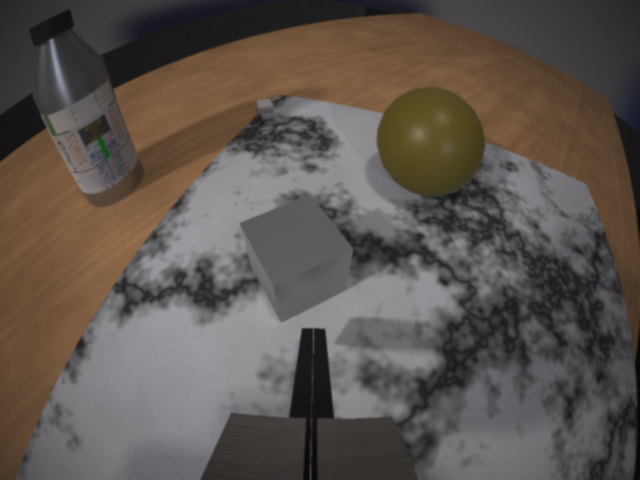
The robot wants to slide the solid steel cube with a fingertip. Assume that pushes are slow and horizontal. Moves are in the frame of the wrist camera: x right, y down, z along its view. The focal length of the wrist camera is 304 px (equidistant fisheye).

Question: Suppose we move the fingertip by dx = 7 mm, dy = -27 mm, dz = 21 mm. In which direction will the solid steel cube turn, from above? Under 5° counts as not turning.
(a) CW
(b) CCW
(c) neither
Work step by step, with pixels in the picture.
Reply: The push goes from (313, 339) to (328, 273).
In the picture, it goes mostly up.
The center of mass is at (295, 259).
The push's line passes right of the center of mass.
Pushing up, right of the center of mass, turns it counterclockwise.
Answer: b
